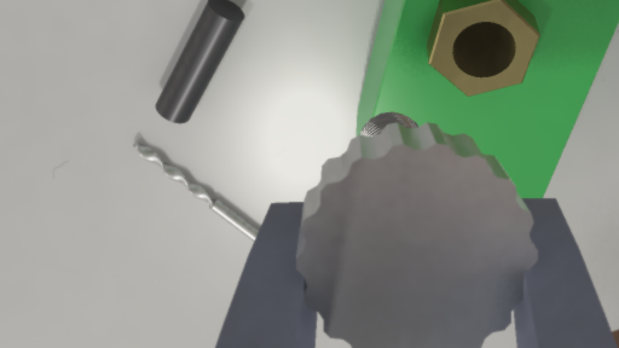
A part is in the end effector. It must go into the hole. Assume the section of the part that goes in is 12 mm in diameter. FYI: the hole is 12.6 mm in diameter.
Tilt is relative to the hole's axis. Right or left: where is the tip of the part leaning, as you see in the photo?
left
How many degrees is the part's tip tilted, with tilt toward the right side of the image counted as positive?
-6°
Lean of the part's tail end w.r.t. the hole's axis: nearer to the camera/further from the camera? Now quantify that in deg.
Nearer, 20 degrees
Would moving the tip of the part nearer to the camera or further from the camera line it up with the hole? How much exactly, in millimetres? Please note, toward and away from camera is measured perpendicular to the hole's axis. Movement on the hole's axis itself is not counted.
Nearer, 4.9 mm
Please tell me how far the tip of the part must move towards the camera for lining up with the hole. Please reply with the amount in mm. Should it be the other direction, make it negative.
4.9
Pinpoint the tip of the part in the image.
x=390, y=142
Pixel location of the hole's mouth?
x=484, y=50
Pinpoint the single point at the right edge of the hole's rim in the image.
x=515, y=47
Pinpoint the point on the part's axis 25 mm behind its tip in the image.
x=400, y=185
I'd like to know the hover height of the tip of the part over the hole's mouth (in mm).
21.4 mm
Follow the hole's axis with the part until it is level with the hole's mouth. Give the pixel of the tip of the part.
x=390, y=80
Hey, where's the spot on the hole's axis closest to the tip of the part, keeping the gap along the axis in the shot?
x=495, y=109
